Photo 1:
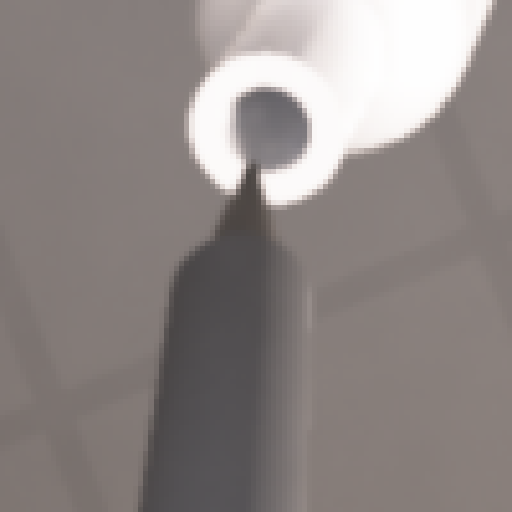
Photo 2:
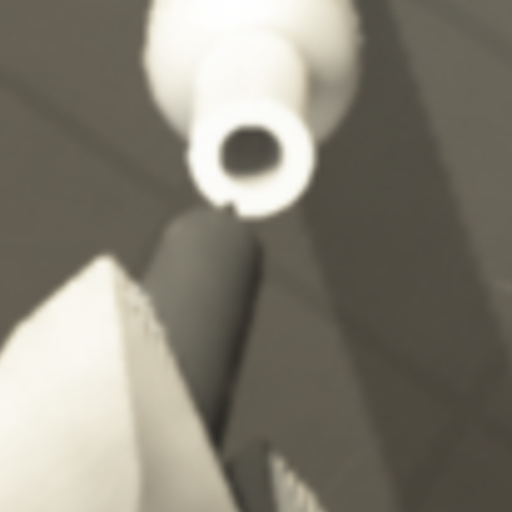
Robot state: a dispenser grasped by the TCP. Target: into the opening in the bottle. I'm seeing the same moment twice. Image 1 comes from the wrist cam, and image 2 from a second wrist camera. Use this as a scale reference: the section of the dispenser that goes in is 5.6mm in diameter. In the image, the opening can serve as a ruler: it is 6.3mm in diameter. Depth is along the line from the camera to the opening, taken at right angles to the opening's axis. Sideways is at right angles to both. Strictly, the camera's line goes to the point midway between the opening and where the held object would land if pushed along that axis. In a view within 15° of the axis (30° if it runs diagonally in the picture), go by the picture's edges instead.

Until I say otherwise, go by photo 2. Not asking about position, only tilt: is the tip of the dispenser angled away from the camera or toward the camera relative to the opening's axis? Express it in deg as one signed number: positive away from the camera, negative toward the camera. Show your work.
If it were straight, the dispenser would be seen about 22° from end-on
It's seen about 14° from end-on
Its rear end leans 22 - 14 = 8° toward the camera, so its tip points away from the camera
So: 8
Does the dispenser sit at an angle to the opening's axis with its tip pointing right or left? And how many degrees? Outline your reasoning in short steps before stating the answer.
Tip at (230, 204)
30 mm back along its center line: (197, 304)
If it were straight, that would be at (222, 374)
The difference has a component of 28.2 px left
At about 14.34 px/mm, that's 28.2 / 14.34 = 2.0 mm
Its rear end leans asin(2.0 / 30) = 4° that way, so its tip points right
So: 4° right
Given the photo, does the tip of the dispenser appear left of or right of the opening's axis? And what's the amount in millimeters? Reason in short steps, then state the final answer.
Tip at (230, 204), opening at (251, 156)
Gap along the axis ≈ 11.2 mm
Pushed straight in, it lands at (233, 154)
Its miss has a component of 18.4 px left
Scale that way ≈ 11.33 px/mm
Offset = 18.4 / 11.33 = 1.6 mm
So: 1.6 mm left
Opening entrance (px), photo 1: (267, 129)
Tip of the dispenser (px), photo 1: (251, 169)
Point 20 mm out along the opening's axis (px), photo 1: (204, 237)
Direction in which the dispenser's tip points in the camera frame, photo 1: [-0.08, -0.24, 0.97]
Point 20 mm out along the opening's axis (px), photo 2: (249, 250)
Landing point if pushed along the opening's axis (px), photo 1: (284, 113)
